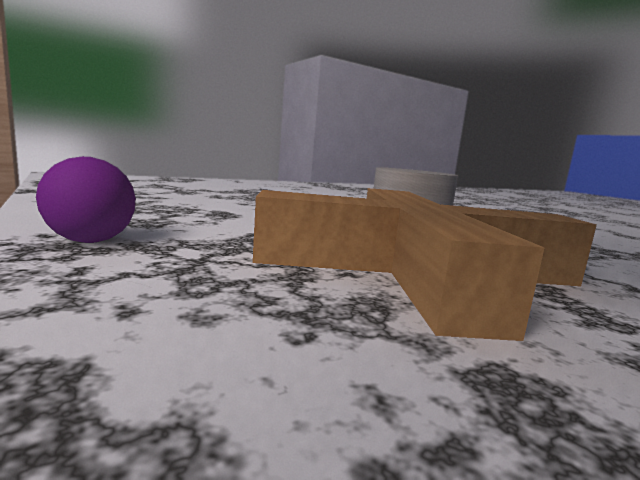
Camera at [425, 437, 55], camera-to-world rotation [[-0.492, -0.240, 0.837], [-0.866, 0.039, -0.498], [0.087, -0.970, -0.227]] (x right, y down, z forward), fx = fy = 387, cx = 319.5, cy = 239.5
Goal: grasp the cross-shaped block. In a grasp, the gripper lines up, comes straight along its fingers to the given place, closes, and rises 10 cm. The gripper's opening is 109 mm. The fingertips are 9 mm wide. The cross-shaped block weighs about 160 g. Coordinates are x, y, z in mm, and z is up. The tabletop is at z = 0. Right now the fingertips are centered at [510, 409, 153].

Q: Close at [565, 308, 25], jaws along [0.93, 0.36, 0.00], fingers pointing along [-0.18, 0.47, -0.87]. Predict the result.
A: It's held firmly, and lifts cleanly.
